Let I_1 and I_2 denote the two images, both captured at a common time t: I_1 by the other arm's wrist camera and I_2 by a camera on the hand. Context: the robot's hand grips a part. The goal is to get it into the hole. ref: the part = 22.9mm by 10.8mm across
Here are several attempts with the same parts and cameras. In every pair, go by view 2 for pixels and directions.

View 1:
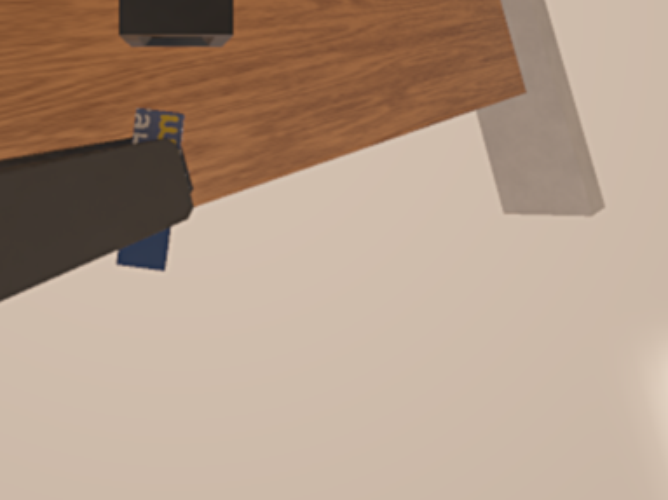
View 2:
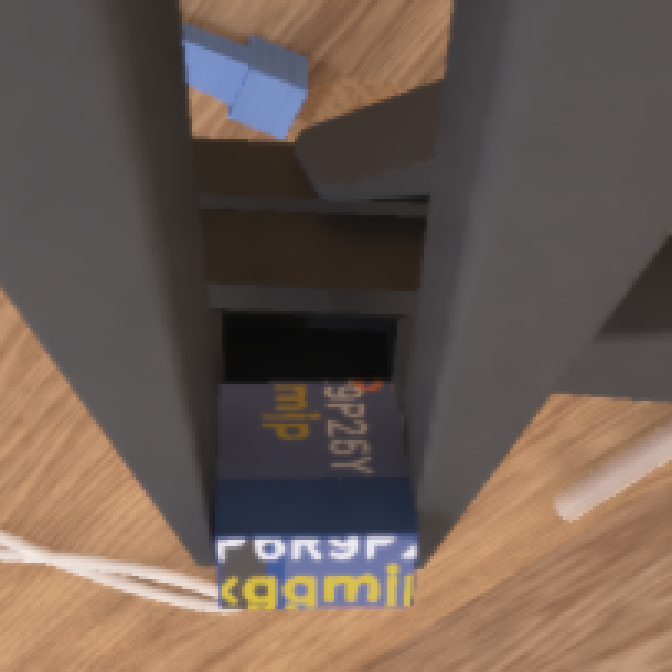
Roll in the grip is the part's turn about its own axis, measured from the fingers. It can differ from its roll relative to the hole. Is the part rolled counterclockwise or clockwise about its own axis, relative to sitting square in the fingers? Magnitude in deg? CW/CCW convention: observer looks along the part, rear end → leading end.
0°
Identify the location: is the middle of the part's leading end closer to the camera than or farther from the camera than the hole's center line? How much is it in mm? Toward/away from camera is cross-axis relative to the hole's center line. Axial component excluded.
3.4 mm closer

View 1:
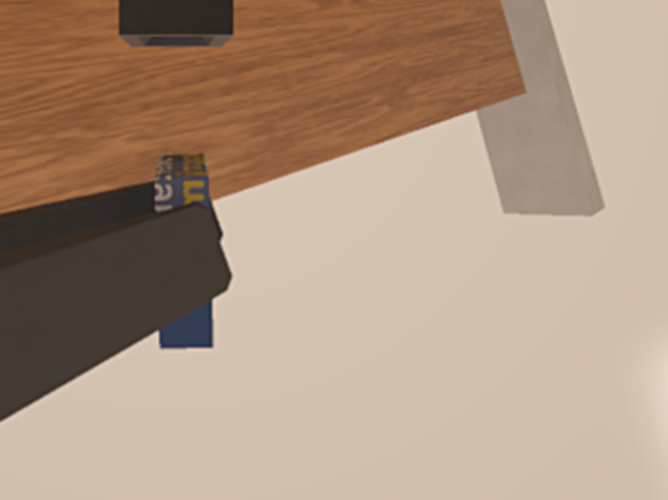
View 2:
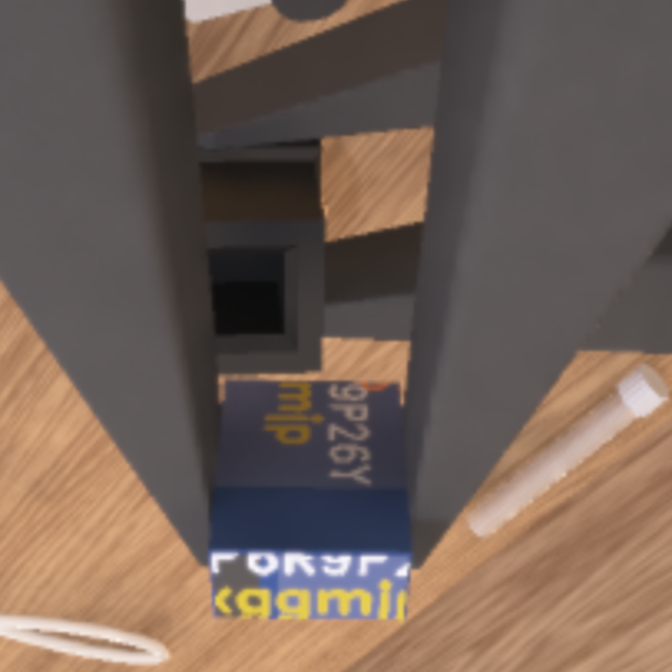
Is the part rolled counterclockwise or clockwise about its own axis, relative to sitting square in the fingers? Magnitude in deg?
0°
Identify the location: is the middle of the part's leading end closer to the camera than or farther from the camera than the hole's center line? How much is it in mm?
2.2 mm farther

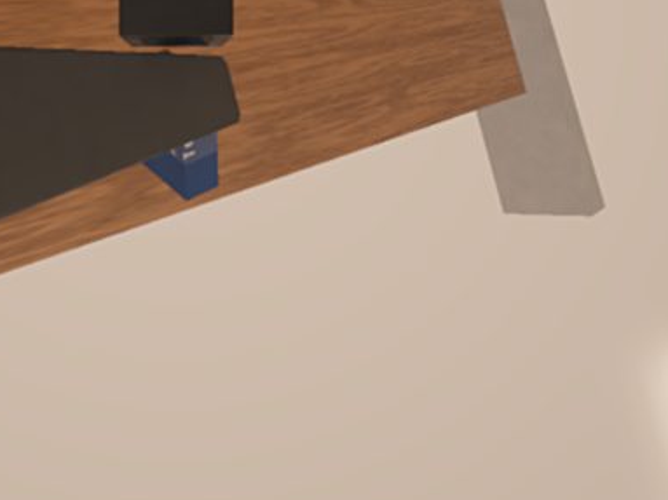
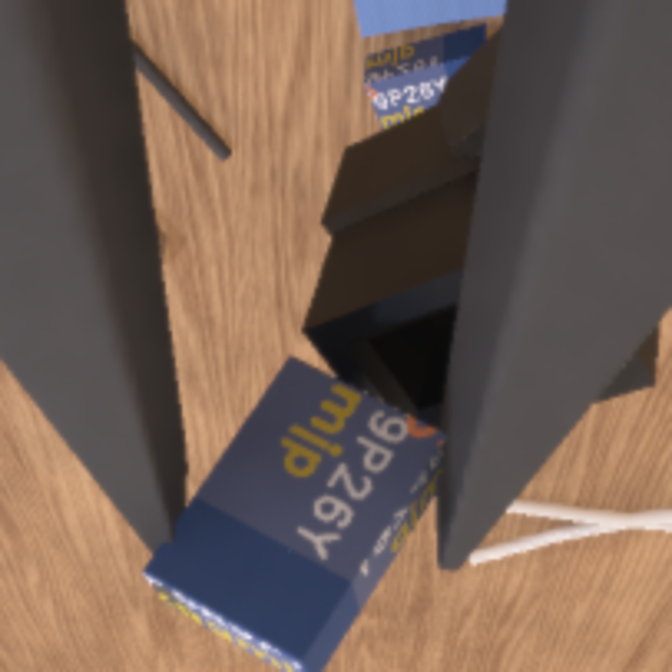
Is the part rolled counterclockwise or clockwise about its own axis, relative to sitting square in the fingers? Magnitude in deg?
9° counterclockwise
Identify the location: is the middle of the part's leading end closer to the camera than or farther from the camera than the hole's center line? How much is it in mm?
8.0 mm farther

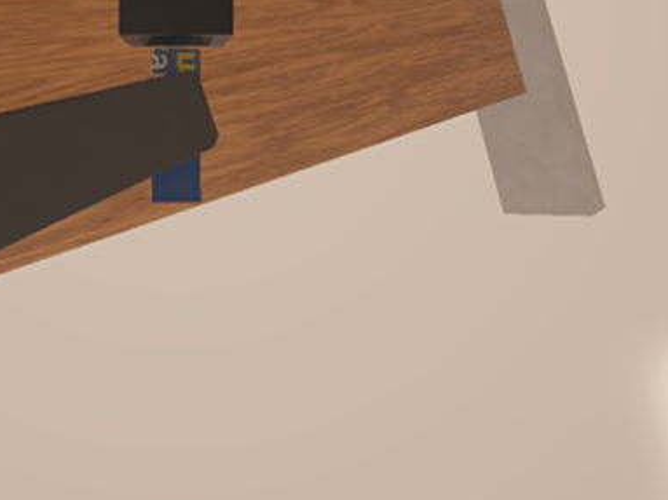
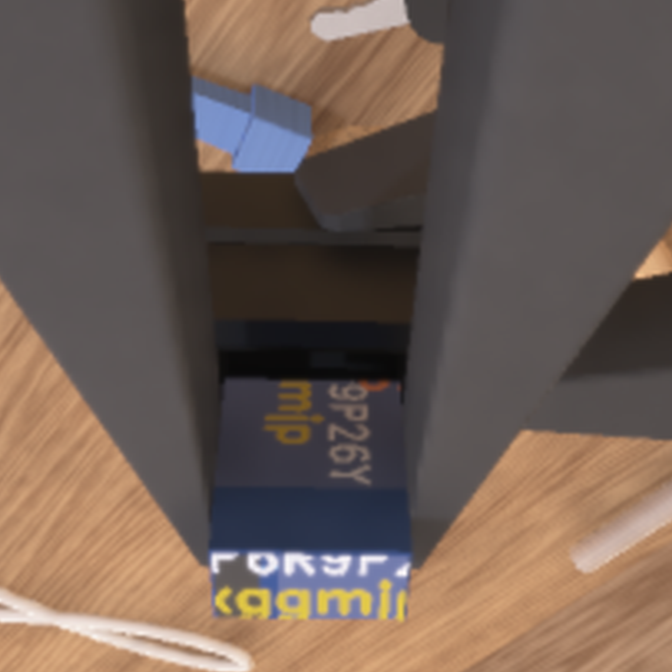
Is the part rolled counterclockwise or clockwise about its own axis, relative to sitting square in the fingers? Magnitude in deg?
0°
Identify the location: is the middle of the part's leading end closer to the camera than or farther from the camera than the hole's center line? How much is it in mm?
0.0 mm

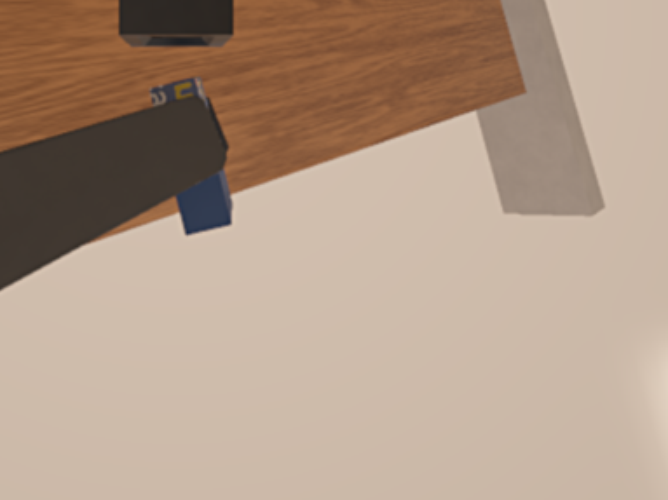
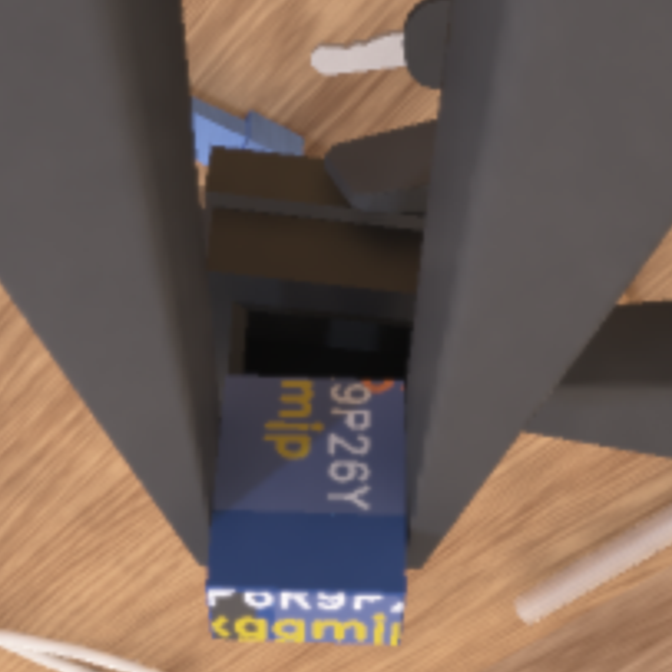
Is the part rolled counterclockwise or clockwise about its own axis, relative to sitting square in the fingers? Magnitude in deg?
0°
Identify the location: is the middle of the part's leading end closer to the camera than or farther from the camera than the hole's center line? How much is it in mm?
0.4 mm closer

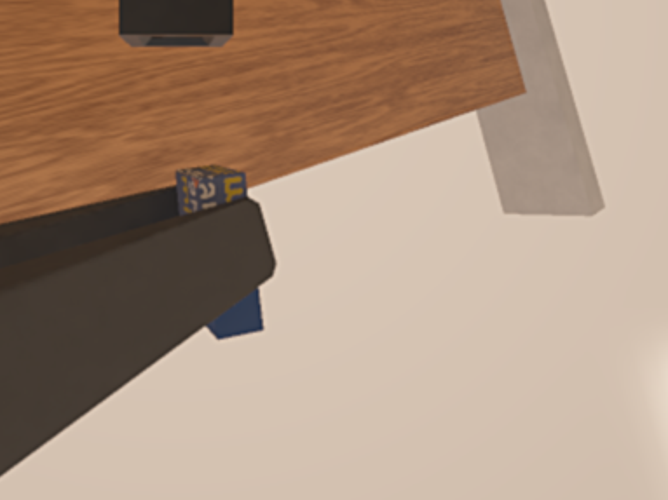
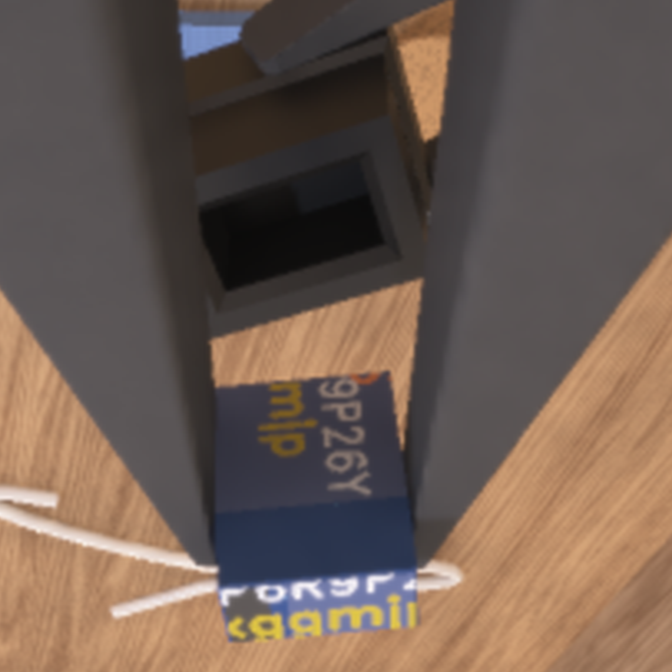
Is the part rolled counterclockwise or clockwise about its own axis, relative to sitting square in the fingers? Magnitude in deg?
5° counterclockwise
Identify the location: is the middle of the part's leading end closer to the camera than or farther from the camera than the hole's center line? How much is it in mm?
7.1 mm farther
